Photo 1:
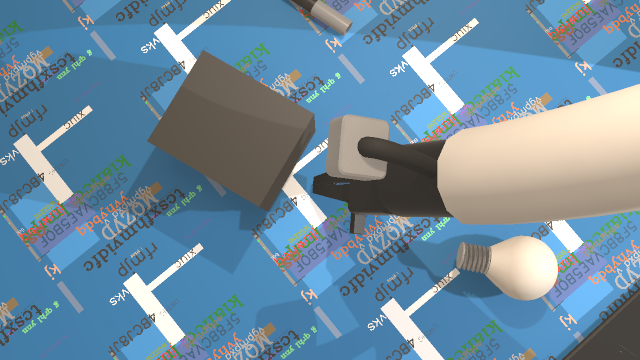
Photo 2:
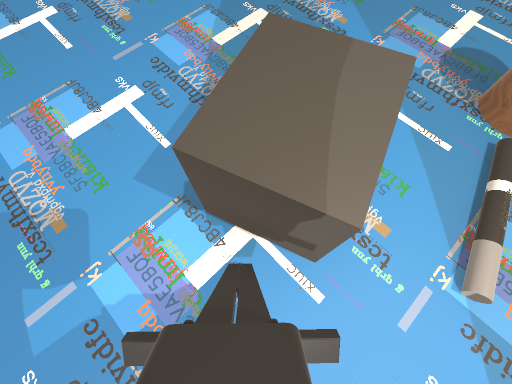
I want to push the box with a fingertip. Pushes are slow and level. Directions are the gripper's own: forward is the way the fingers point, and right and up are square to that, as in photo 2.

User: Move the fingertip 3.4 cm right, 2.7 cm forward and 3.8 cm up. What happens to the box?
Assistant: It slides, and turns counterclockwise by about 10° (seen from above).

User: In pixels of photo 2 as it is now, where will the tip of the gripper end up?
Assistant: (286, 203)
